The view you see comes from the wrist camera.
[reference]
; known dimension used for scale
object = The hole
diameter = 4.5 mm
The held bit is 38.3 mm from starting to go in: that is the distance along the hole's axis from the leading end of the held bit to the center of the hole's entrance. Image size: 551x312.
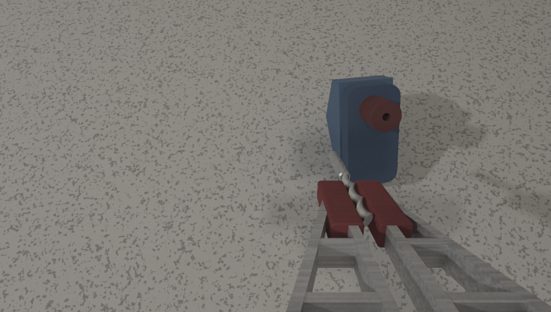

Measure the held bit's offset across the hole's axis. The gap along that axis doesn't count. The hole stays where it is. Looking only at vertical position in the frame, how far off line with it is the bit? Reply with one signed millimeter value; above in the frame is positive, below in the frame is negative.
-8.6 mm
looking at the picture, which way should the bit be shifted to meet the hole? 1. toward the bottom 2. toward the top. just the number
2
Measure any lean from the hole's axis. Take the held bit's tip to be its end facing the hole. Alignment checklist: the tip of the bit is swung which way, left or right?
right
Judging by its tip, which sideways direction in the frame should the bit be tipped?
Left
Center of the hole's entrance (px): (386, 117)
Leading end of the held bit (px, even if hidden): (333, 155)
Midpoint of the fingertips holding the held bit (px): (348, 189)
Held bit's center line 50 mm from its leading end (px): (362, 210)
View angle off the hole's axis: 24°
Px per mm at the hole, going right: 1.8
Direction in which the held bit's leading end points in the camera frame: [0.00, -0.32, 0.95]
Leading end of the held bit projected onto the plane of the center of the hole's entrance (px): (318, 132)
